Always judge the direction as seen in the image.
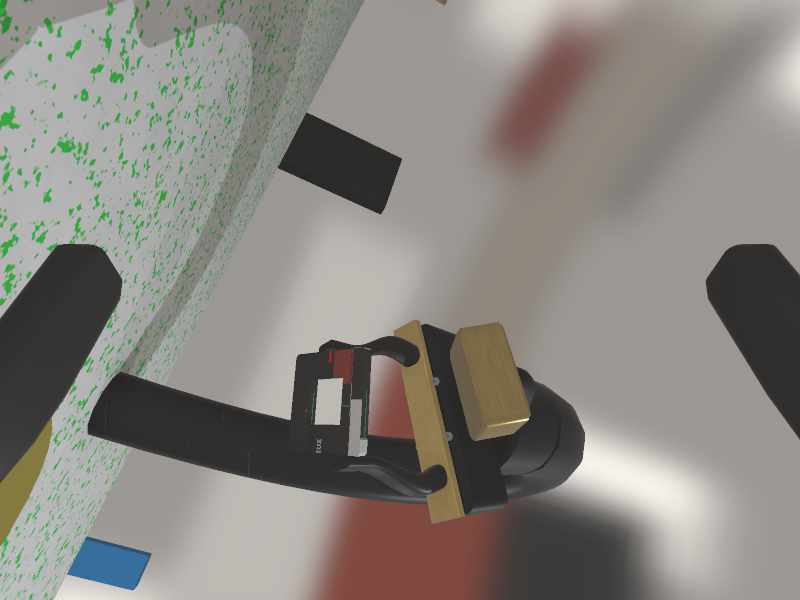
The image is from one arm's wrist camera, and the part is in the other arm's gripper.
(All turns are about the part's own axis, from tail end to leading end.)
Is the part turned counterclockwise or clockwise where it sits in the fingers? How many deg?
Clockwise, 17 deg
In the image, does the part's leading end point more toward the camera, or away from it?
Toward
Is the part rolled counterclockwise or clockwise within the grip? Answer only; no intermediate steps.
Clockwise
